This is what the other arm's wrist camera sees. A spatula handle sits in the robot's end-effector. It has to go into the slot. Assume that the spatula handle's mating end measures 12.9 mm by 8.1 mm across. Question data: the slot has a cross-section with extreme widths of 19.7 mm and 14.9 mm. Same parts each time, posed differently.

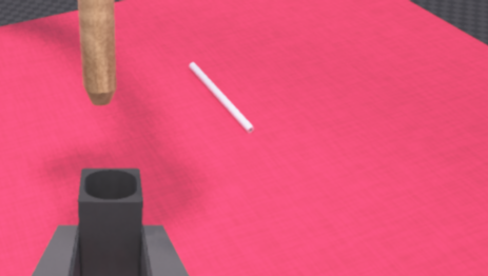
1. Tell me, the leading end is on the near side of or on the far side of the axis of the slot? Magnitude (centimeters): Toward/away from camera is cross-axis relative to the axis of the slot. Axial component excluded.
0.42 cm to the far side
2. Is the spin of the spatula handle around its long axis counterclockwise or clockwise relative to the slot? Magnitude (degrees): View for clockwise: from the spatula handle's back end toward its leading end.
9.9 degrees counterclockwise
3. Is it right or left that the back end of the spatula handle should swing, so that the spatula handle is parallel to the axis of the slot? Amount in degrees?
2.2 degrees right
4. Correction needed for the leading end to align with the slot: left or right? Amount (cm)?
0.28 cm right
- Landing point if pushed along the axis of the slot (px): (100, 177)

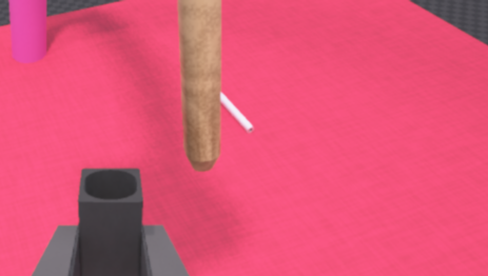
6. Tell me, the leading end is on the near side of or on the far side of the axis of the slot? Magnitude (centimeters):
1.21 cm to the near side
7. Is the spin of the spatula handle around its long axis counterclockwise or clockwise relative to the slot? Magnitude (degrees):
0.9 degrees counterclockwise
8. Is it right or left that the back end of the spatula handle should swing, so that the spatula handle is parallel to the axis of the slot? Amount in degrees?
6.9 degrees right
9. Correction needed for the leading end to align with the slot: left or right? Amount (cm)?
2.36 cm left
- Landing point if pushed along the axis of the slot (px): (197, 207)

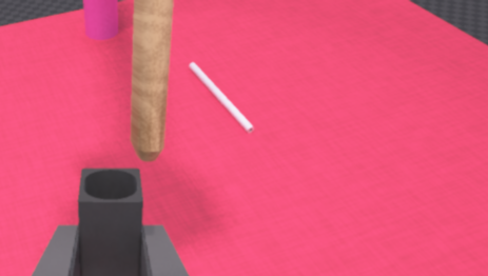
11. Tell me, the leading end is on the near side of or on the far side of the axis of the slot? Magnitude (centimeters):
1.05 cm to the far side
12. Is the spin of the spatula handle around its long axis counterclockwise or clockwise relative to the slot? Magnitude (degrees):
16.9 degrees counterclockwise
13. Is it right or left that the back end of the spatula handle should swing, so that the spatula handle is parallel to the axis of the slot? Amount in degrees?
0.0 degrees
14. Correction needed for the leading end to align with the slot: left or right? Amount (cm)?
1.01 cm left
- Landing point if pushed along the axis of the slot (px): (145, 169)

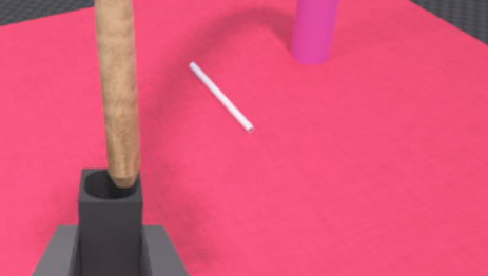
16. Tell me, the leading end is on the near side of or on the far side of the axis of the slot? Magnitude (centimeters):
0.26 cm to the near side
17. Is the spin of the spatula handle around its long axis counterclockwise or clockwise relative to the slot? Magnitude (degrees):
11.2 degrees clockwise
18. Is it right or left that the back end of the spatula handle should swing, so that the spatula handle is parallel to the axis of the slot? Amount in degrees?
4.8 degrees right
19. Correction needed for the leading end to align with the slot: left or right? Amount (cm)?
0.42 cm left
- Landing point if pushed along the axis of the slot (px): (125, 188)

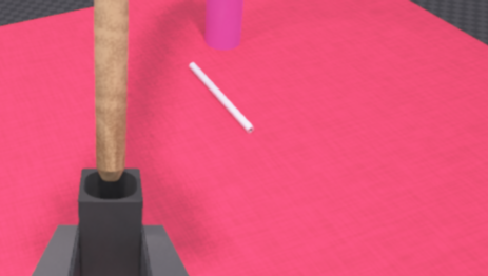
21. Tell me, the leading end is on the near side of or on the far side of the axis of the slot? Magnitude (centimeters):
0.00 cm
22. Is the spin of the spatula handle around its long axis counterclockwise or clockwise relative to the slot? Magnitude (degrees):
0.0 degrees
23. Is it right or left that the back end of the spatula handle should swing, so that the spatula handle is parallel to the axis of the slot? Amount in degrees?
0.0 degrees
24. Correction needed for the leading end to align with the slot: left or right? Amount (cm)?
0.00 cm
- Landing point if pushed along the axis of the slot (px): (110, 183)

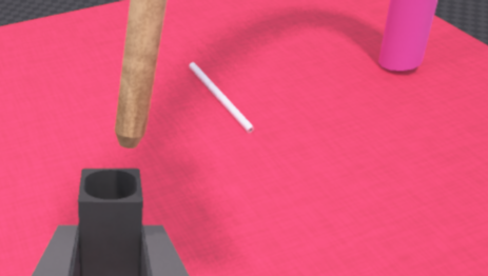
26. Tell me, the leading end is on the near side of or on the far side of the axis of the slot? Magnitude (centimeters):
0.01 cm to the near side
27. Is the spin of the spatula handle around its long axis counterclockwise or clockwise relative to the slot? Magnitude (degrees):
9.2 degrees clockwise
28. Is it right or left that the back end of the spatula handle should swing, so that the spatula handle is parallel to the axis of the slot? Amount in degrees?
6.3 degrees left
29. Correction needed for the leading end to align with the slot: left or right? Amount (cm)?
0.48 cm left
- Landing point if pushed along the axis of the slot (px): (127, 184)
